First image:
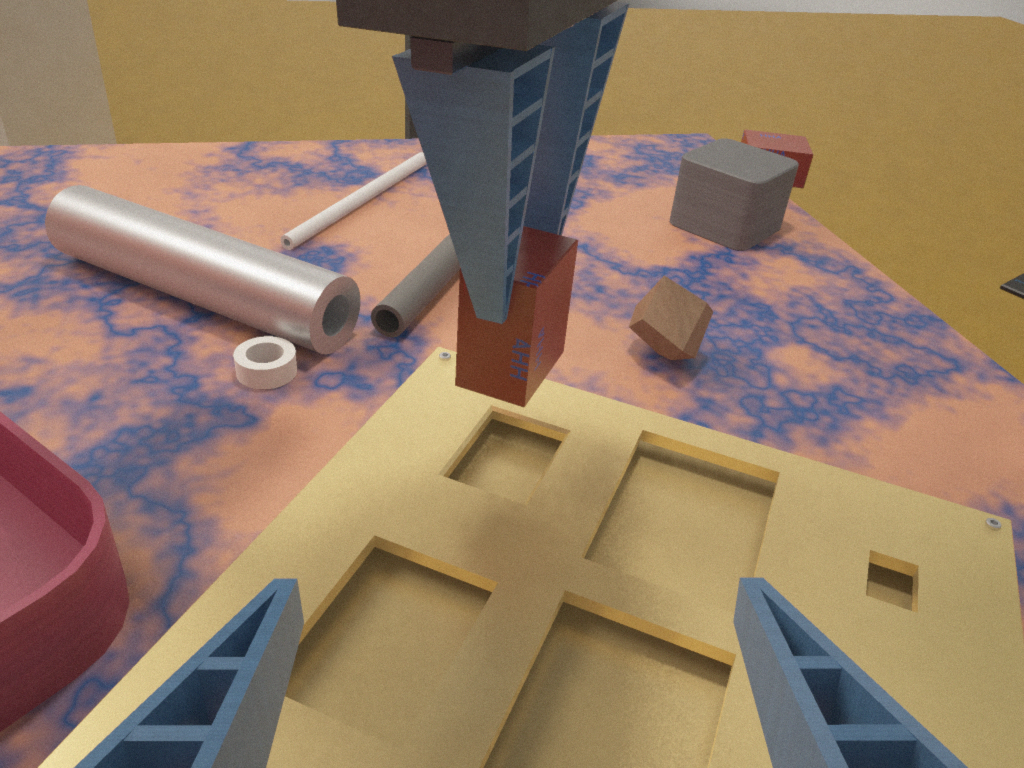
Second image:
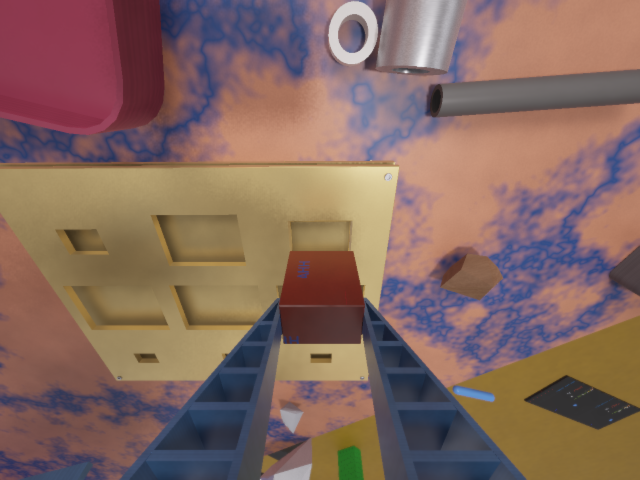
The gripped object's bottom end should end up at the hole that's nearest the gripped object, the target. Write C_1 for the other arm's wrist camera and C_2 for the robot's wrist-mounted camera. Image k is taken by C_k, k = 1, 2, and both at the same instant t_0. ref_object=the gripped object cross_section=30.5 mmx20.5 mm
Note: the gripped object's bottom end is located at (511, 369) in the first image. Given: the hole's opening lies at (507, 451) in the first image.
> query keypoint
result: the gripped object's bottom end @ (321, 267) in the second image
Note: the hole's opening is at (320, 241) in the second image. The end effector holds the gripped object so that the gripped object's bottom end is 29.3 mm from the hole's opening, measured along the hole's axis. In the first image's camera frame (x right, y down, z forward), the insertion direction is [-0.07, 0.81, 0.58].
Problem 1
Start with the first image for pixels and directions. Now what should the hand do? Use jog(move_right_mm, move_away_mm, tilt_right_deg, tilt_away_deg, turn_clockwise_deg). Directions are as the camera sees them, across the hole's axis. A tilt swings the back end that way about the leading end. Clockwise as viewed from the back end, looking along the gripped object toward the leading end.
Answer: jog(1.1, -1.3, 0, 0, 0)
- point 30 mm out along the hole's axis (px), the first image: (515, 370)
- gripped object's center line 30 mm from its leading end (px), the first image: (519, 275)
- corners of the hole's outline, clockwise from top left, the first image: (492, 407), (566, 431), (524, 501), (443, 473)
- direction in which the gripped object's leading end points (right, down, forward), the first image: [-0.07, 0.81, 0.58]
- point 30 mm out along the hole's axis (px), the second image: (320, 271)
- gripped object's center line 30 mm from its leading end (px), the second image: (321, 312)
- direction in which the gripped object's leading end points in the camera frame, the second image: [0.00, -0.49, 0.87]
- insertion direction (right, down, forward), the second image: [0.00, -0.49, 0.87]
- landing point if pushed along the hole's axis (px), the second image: (321, 239)
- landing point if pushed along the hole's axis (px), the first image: (504, 448)

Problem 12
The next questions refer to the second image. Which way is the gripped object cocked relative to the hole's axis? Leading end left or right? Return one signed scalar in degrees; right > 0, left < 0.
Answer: 0
